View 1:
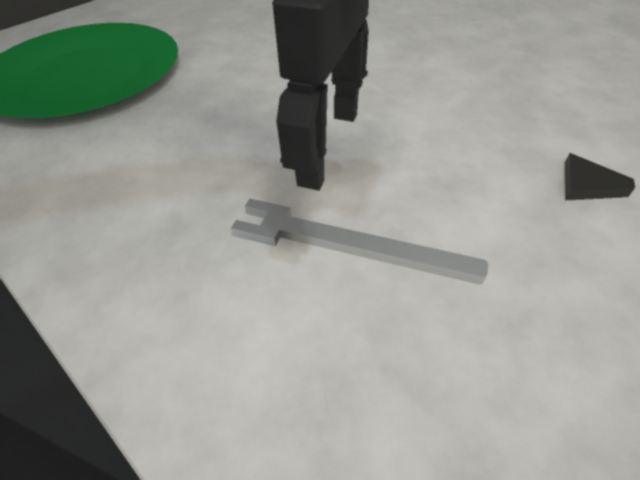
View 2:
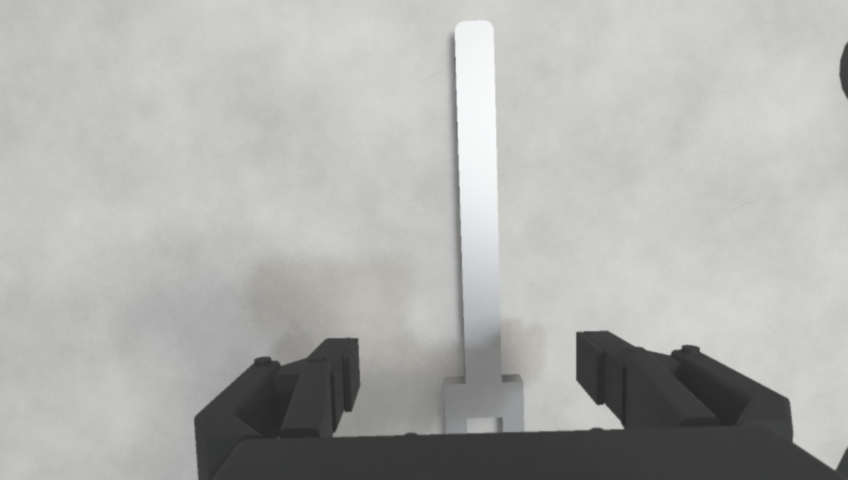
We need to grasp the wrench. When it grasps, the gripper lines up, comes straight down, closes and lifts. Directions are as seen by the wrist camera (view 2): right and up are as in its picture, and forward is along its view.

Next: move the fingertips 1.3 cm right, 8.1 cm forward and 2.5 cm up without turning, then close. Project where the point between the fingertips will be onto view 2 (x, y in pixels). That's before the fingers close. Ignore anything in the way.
[479, 269]

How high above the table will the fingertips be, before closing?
0.8 cm

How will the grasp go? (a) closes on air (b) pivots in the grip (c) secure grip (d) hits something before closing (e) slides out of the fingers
c

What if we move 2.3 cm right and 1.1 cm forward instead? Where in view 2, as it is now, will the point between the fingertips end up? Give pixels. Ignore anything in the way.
[529, 351]

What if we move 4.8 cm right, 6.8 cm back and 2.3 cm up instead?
[736, 326]

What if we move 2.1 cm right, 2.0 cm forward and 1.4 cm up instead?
[518, 310]

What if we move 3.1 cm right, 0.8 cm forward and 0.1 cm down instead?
[553, 355]
